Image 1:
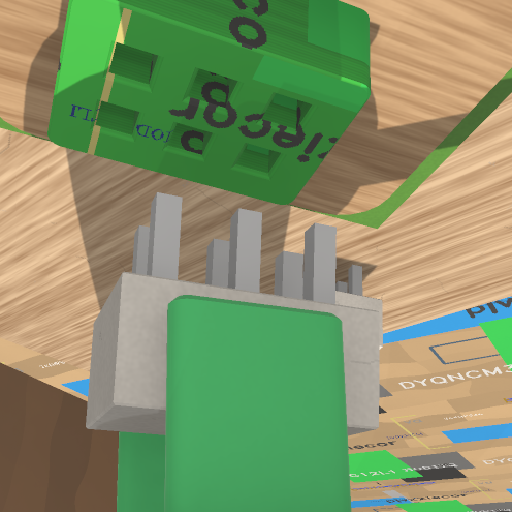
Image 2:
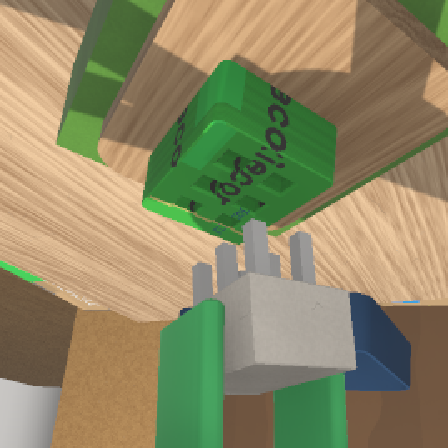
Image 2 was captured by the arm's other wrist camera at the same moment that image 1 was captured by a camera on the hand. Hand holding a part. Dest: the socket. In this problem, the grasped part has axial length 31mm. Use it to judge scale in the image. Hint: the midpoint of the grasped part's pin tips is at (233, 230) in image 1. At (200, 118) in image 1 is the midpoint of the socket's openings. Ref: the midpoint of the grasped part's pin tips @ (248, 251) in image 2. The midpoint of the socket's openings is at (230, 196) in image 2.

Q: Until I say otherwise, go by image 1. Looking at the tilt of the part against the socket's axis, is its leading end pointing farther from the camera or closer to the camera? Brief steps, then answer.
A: If it were straight, the part would be seen about 57° from end-on
It's seen about 67° from end-on
Its tail end leans 67 - 57 = 10° farther from the camera, so its leading end points closer to the camera
Final answer: closer
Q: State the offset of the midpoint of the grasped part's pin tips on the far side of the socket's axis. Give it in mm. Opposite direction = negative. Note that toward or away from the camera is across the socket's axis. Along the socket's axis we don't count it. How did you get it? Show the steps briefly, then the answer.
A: Image 1: leading end at (233, 230), socket at (200, 118)
Image 2: leading end at (248, 251), socket at (230, 196)
Let g be the gap along the axis, d the offset away from image 1's camera, and s the offset to the right in image 1
s ≈ 6.3 mm
In image 1 it looks 15.4 mm out along the axis: 0.76 g + 0.65 d - 0.02 s = 15.4
In image 2 it looks 5.7 mm across the axis (right is positive): 0.98 d + 0.19 s = 5.7
Solving: g = 16.5 mm, d = 4.6 mm
Final answer: 4.6
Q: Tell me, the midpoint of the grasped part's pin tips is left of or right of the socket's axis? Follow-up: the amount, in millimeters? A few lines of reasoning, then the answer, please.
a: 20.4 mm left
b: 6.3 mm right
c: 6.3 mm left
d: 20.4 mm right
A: Leading end at (233, 230), socket at (200, 118)
Gap along the axis ≈ 16.7 mm
Pushed straight in, it lands at (238, 142)
Its miss has a component of 39.9 px right
Scale that way ≈ 6.3 px/mm
Offset = 39.9 / 6.3 = 6.3 mm
Final answer: b
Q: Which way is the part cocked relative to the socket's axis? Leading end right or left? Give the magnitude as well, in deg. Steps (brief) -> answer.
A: Leading end at (233, 230)
10 mm back along its center line: (230, 292)
If it were straight, that would be at (229, 287)
The difference has a component of 1.7 px right
At about 6.63 px/mm, that's 1.7 / 6.63 = 0.3 mm
Its tail end leans asin(0.3 / 10) = 2° that way, so its leading end points left
Final answer: left, 2 deg
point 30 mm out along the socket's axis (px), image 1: (185, 289)
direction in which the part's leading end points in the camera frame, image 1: [0.04, -0.98, 0.18]
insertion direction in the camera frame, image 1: [0.05, -0.94, 0.35]
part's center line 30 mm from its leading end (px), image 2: (256, 378)
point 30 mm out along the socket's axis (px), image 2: (216, 309)
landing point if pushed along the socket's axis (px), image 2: (255, 188)
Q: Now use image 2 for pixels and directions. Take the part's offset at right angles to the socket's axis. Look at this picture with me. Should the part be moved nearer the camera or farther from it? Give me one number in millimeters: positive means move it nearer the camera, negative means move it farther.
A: -5.2 mm
